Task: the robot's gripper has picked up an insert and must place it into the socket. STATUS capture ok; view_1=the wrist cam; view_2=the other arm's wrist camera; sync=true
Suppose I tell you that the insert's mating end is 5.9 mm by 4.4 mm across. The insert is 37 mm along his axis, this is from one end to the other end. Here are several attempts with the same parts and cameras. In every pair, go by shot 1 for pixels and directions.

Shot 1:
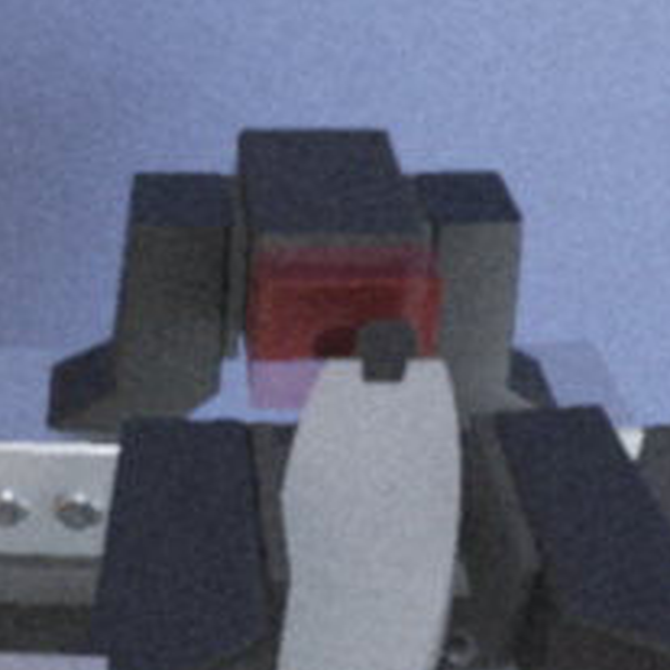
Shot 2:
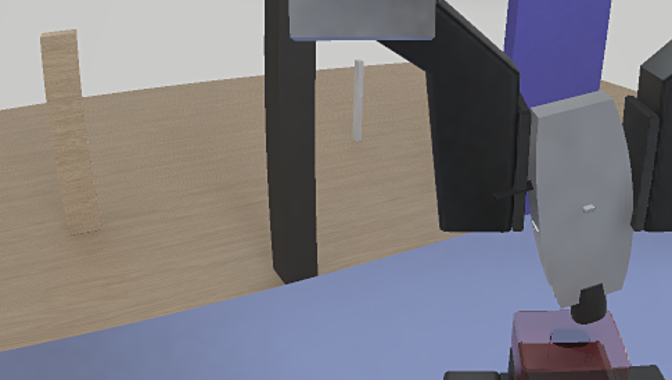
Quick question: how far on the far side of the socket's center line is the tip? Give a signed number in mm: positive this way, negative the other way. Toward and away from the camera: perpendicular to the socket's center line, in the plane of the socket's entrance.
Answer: -2
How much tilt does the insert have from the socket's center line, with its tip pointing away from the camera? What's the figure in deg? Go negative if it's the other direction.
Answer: -4
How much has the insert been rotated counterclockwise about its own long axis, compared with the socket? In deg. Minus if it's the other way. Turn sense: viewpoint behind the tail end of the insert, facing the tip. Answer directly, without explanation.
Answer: 10
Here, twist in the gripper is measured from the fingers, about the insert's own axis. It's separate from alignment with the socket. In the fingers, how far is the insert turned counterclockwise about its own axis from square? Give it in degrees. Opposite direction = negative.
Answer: 10
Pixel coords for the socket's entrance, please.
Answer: [345, 349]

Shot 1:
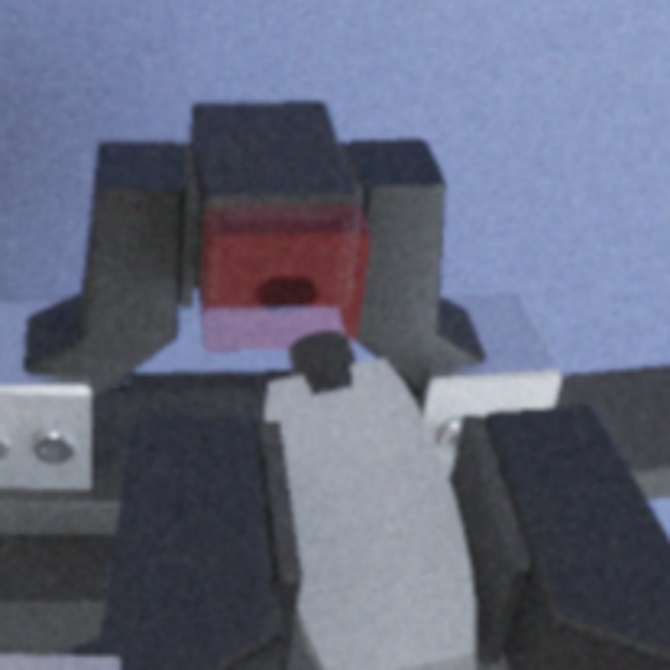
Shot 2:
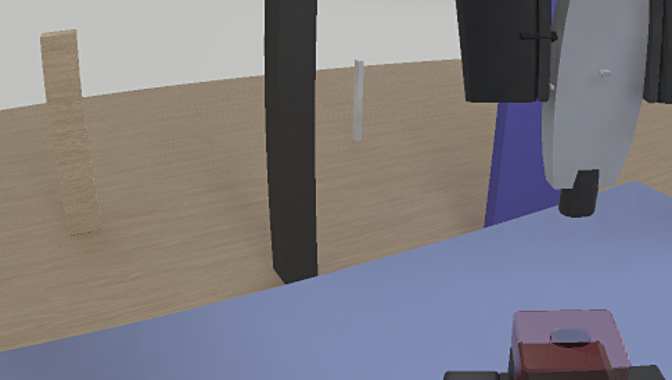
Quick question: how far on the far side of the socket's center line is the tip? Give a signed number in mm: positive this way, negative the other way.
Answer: -8
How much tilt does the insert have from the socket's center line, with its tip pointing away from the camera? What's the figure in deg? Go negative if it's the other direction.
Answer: -2
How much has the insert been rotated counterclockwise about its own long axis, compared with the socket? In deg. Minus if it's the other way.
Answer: 12
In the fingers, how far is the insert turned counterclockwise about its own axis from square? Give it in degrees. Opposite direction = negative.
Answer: 12
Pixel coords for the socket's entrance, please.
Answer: [286, 295]

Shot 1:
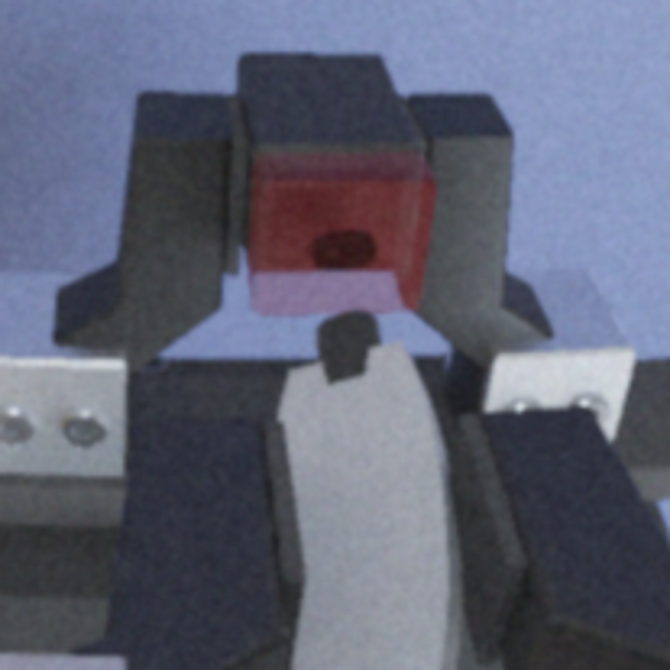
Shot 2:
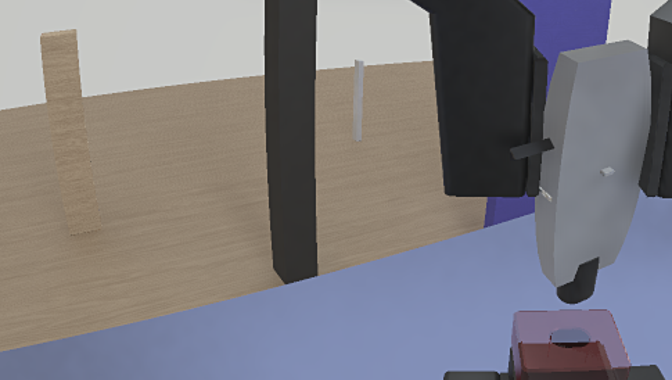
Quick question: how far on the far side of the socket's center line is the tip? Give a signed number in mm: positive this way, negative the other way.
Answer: 1
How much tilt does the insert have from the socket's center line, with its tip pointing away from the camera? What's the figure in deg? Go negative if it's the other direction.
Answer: -10
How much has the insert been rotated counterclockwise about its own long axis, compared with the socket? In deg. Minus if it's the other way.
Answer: 25
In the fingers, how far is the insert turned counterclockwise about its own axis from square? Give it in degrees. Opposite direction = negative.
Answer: 25
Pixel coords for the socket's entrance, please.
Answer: [343, 252]
